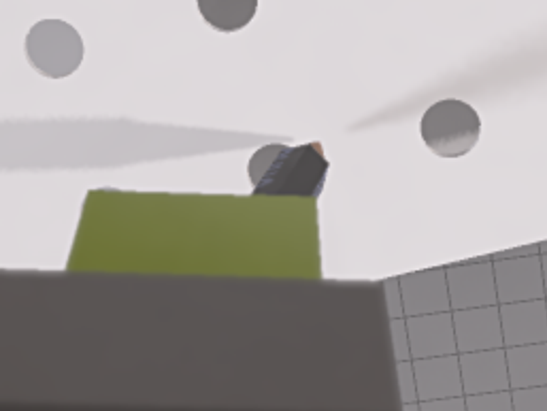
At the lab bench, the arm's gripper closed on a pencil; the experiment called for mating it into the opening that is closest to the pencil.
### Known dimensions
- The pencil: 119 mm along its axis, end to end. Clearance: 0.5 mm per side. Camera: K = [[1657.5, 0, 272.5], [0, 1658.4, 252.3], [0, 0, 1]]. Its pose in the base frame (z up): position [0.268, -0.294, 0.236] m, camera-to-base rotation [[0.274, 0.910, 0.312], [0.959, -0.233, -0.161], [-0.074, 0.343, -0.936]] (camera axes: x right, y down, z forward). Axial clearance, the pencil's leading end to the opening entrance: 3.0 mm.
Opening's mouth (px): (276, 172)
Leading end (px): (318, 143)
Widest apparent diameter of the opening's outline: 60 px
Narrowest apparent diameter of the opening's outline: 57 px
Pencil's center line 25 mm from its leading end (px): (292, 185)
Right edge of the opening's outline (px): (306, 178)
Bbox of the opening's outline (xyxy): [247, 143, 306, 200]
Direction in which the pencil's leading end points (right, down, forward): [0.16, -0.28, 0.95]
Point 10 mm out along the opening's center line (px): (271, 193)
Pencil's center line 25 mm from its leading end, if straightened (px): (309, 196)
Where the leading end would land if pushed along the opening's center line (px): (319, 137)

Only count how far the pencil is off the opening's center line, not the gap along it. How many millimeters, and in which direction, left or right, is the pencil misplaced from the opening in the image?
5.2 mm, right

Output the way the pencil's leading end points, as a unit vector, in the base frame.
[0.08, 0.07, -0.99]

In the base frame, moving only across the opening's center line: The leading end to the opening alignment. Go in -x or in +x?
+x

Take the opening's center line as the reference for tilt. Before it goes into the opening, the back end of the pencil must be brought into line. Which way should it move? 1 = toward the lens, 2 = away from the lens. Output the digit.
2

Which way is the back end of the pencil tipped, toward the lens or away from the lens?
Toward the lens

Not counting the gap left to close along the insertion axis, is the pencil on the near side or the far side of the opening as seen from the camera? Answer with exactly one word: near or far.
near

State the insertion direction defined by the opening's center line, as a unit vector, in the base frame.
[0.00, 0.00, -1.00]

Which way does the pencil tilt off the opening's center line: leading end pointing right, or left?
Right

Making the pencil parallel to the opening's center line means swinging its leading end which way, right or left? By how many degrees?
Left, 6 degrees

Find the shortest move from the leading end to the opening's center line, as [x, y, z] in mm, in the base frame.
[3.6, -7.6, 0.0]
